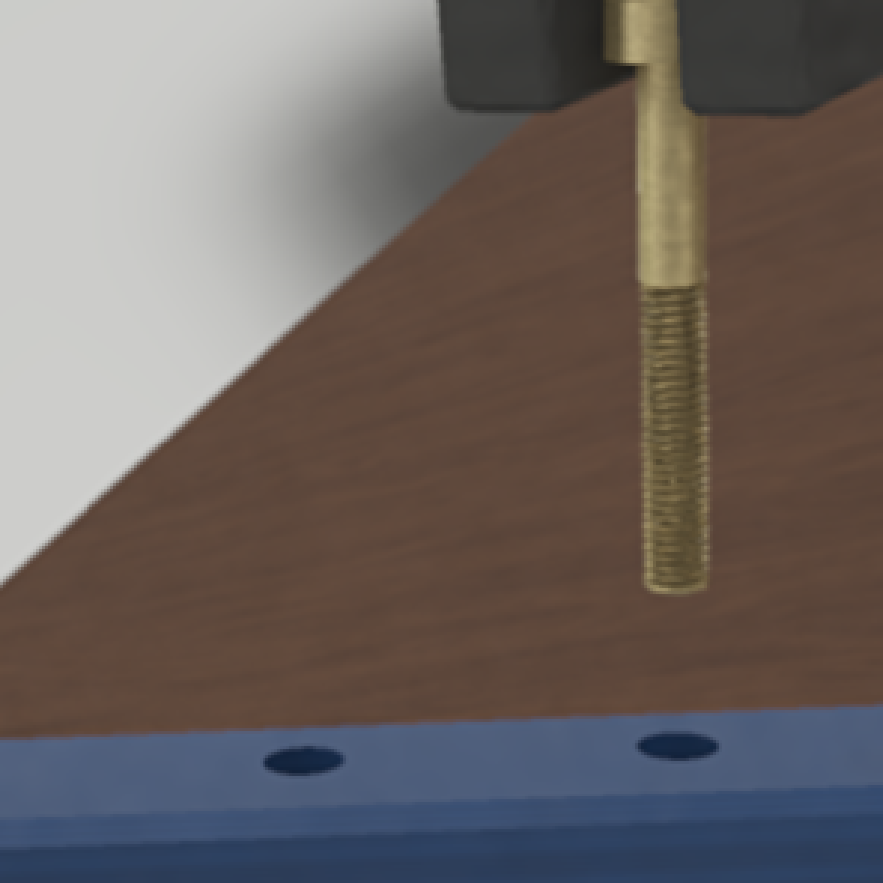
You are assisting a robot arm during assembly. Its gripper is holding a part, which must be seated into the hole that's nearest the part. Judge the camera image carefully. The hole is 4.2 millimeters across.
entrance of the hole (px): [678, 745]
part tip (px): [677, 584]
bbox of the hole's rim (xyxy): [636, 731, 719, 760]
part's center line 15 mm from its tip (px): [673, 264]
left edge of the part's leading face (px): [644, 584]
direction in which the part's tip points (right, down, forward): [0.06, 0.94, 0.33]
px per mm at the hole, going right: 20.0
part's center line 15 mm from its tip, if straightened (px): [679, 262]
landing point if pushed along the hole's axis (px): [675, 783]
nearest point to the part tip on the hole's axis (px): [679, 554]
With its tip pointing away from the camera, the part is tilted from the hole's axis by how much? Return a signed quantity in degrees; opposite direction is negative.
2
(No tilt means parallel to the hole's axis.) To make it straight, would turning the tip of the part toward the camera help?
Yes
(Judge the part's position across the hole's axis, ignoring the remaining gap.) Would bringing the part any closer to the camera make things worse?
Yes
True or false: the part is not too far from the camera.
True
